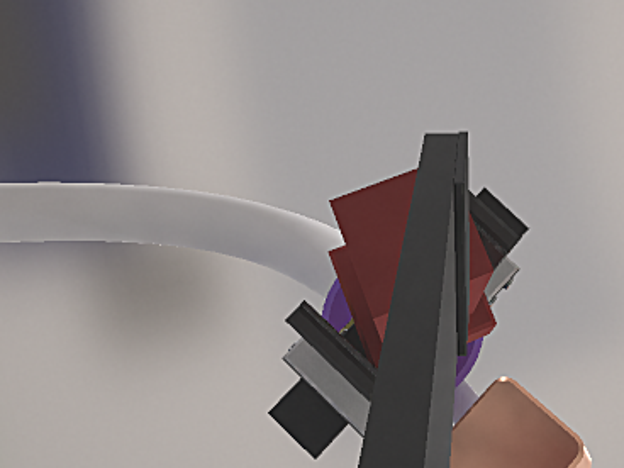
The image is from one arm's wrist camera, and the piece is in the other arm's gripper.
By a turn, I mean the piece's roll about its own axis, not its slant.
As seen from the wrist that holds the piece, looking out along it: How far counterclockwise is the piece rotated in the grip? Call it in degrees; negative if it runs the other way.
25

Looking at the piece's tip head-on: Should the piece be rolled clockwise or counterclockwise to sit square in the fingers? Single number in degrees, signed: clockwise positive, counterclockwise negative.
-25

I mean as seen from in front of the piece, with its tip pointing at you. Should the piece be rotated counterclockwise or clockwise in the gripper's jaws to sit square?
Counterclockwise
